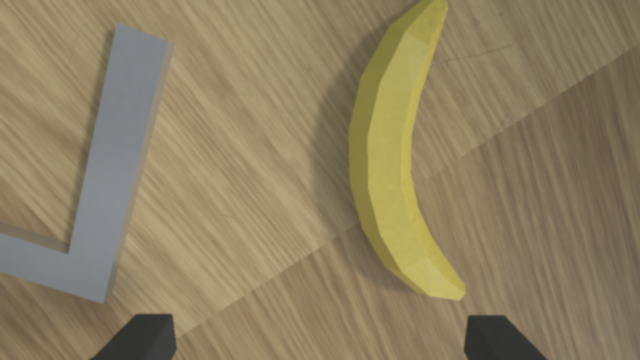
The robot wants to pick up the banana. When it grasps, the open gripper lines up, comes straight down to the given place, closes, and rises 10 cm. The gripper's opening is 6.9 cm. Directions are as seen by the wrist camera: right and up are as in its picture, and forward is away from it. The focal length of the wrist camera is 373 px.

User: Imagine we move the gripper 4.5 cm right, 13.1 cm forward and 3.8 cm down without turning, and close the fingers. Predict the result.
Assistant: The fingers miss it, and close on air.

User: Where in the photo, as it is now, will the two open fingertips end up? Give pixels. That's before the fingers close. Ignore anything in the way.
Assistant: (338, 306) and (455, 307)

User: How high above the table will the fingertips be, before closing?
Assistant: 1.8 cm

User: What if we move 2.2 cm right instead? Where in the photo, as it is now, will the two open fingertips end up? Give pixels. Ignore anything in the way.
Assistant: (268, 332) and (558, 334)
